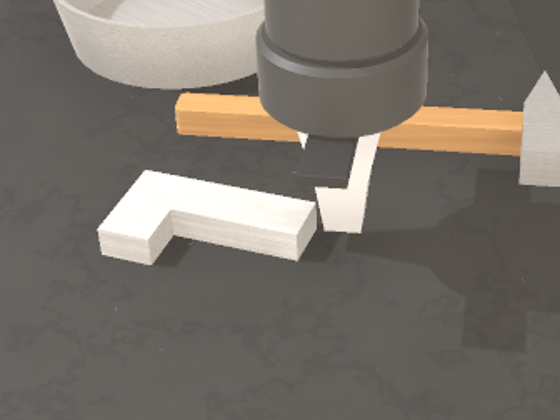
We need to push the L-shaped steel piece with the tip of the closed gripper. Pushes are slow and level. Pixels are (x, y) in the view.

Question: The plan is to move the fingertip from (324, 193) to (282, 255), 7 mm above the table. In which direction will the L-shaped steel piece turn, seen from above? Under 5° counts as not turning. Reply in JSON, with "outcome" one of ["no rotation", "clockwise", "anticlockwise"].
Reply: {"outcome": "clockwise"}
